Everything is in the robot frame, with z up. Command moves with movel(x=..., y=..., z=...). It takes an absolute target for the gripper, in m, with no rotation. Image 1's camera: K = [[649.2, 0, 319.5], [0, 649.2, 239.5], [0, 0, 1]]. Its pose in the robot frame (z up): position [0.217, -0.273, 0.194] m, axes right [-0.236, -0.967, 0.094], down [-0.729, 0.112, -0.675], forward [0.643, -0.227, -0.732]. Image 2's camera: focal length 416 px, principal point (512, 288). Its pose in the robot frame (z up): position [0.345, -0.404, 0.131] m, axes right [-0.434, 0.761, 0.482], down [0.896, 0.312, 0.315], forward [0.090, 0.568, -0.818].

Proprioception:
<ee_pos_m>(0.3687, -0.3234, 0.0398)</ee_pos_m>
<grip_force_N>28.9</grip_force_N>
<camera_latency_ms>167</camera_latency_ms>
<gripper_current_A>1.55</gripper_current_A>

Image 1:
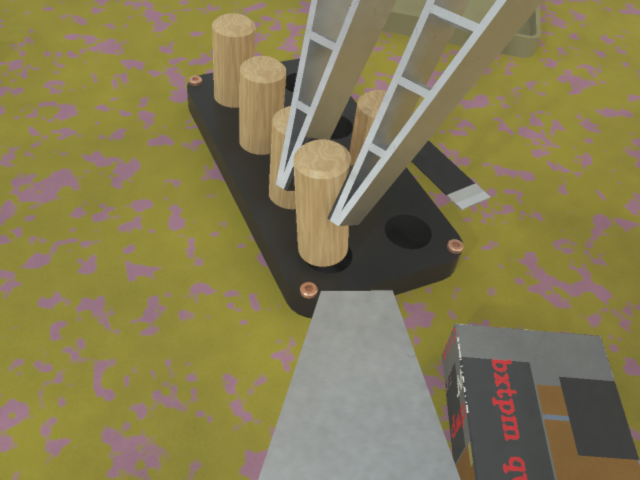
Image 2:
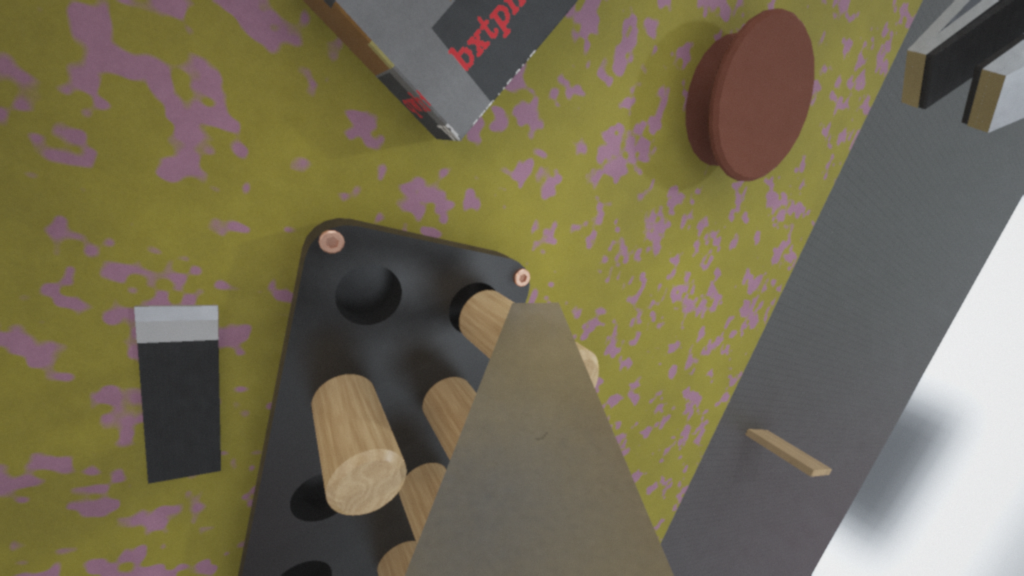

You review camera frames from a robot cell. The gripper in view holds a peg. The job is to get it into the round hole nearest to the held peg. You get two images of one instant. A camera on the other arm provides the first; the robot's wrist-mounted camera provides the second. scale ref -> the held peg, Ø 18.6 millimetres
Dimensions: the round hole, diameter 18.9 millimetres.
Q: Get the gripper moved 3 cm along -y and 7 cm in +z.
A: movel(x=0.3687, y=-0.3534, z=0.1098)
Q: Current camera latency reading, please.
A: 167 ms
